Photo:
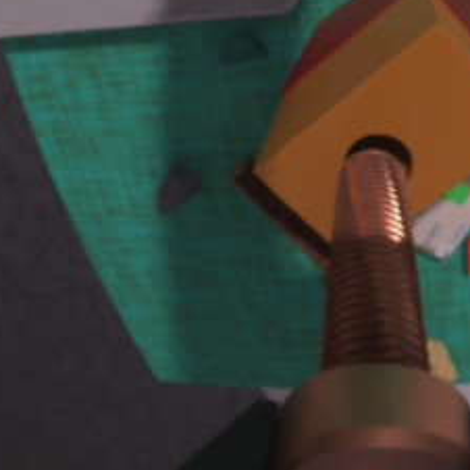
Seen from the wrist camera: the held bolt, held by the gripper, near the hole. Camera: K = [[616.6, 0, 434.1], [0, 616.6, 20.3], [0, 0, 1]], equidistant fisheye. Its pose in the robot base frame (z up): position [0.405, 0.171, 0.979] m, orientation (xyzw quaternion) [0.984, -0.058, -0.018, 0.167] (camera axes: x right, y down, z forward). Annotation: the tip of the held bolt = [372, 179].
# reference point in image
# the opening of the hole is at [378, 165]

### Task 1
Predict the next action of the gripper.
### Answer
Swing the held bolt's rear end 2° away from the camera, pivoting on its leading end. Move the held bolt 1.4 mm right. Then guide it straight in.
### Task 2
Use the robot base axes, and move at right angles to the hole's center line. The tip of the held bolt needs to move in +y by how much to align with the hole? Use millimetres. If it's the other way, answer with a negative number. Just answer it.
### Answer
-0.7
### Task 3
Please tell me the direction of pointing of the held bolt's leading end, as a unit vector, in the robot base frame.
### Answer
[-0.12, -0.10, -0.99]
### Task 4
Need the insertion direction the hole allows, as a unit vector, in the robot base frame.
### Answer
[-0.11, -0.07, -0.99]
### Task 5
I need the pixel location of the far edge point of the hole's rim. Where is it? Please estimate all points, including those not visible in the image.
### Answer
[378, 194]
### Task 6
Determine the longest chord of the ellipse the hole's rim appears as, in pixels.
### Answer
69
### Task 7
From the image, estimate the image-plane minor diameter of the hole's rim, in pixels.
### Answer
60
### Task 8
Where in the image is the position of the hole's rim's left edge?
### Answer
[343, 164]
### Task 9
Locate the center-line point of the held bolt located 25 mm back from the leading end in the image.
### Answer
[372, 238]
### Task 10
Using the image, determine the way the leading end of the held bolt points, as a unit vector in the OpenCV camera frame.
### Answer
[-0.09, -0.22, 0.97]
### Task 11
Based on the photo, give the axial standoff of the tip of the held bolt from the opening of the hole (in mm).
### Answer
8.0
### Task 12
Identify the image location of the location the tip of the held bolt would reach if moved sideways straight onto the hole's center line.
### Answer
[378, 181]
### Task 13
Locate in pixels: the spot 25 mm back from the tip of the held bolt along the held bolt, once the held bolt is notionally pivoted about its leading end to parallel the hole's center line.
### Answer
[371, 242]
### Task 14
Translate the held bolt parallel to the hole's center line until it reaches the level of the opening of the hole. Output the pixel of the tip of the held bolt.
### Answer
[372, 163]
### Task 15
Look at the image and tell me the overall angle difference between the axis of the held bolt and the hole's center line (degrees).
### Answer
2
